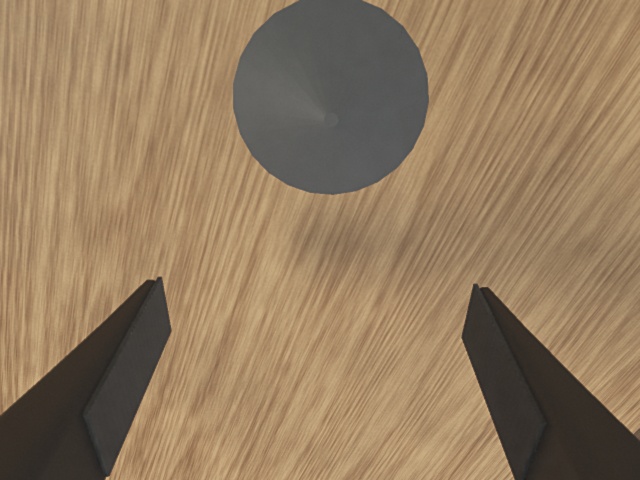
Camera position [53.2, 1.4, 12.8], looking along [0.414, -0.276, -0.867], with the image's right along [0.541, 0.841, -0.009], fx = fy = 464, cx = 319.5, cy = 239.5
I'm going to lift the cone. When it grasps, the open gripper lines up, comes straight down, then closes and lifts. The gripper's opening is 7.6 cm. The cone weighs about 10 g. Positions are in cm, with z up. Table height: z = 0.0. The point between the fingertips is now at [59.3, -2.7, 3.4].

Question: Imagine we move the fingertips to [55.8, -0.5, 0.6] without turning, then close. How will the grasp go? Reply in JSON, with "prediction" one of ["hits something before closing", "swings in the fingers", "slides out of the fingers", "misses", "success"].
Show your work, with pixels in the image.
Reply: Open fingertips: [169, 114] and [459, 121]
Their height above the table: 0.6 cm
Way in: clear.
The fingers overlap it by 0.8 cm from their tips.
They meet a corner or a slope.
That's too steep for friction to hold.
Answer: {"prediction": "slides out of the fingers"}

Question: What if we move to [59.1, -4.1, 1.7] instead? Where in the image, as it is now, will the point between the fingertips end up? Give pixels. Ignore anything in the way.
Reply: [274, 287]

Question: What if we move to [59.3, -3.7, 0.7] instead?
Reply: [291, 266]

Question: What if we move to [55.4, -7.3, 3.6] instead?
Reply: [70, 284]

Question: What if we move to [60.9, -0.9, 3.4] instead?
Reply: [410, 321]

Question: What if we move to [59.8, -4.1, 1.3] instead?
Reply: [287, 295]

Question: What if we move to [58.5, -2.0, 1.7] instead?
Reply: [322, 239]
